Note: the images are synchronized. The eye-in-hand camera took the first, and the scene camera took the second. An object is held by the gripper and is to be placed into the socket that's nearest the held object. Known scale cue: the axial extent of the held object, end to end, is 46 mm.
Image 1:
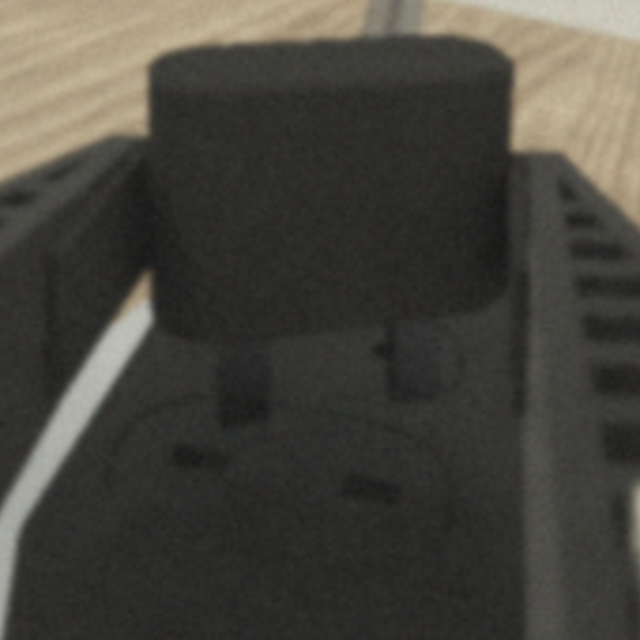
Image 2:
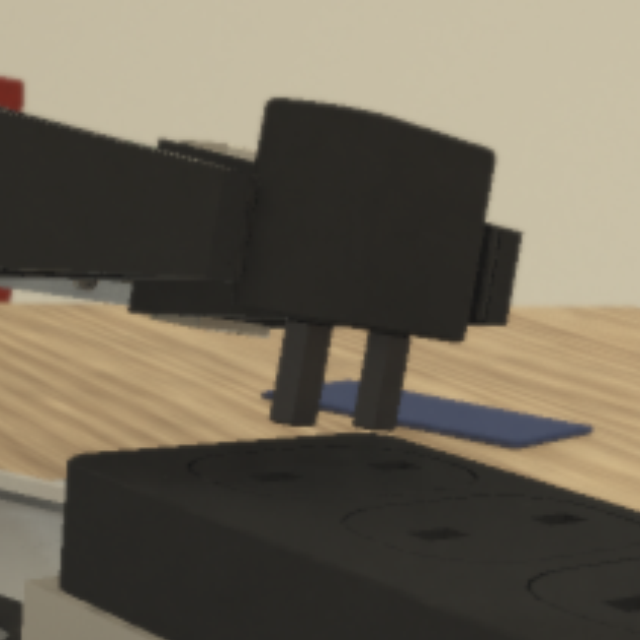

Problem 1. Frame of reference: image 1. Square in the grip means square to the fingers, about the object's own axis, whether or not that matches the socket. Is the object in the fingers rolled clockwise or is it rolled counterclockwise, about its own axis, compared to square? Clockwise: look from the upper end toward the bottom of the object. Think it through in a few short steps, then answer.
Across its bottom, its midline runs from [217, 422] to [435, 391]
Square in the fingers, that would run from [219, 402] to [439, 411]
So it's rolled about 20° counterclockwise
So: counterclockwise
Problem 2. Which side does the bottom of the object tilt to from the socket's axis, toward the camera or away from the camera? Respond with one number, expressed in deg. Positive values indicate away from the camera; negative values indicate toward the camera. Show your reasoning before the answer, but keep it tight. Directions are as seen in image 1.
If it were straight, the object would be seen about 62° from end-on
It's seen about 61° from end-on
Its upper end leans 62 - 61 = 1° toward the camera, so its bottom points away from the camera
So: 1
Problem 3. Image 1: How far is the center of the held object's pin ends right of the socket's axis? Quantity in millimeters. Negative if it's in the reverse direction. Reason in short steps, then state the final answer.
Bottom at [329, 407], socket at [285, 474]
Gap along the axis ≈ 7.8 mm
Pushed straight in, it lands at [319, 463]
Its miss has a component of 31.1 px right
Scale that way ≈ 7.88 px/mm
Offset = 31.1 / 7.88 = 3.9 mm
So: 3.9
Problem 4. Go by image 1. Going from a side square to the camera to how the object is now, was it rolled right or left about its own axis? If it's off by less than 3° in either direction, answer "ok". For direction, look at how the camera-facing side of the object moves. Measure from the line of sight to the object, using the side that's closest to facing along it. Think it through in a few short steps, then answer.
Across its bottom, its midline runs from [217, 422] to [435, 391]
Square to the camera, that would run from [217, 409] to [439, 404]
So it's rolled about 13° right
So: right
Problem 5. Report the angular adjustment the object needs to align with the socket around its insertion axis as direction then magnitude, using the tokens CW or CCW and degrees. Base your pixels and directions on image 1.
CW 20
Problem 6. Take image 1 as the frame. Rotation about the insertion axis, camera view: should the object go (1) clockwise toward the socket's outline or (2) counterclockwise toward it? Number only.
1
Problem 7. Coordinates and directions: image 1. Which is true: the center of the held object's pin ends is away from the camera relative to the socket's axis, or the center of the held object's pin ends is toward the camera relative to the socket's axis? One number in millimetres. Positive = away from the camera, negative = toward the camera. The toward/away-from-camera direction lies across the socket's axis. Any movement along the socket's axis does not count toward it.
3.7
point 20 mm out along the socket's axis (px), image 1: [312, 324]
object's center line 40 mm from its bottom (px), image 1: [334, 106]
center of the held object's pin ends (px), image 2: [334, 427]
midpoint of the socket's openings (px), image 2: [335, 471]
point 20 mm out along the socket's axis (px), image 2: [345, 342]
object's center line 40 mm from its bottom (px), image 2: [380, 165]
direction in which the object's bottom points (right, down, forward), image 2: [-0.16, 0.99, -0.05]
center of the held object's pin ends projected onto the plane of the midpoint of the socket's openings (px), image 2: [330, 478]
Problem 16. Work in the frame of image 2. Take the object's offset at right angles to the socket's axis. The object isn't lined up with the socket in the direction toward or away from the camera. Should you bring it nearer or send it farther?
Farther
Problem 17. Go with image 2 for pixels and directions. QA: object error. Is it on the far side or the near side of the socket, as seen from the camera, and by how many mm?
Near side, 5.4 mm
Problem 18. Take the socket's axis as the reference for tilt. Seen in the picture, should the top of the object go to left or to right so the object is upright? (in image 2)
left
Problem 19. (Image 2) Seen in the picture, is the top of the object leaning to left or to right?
right
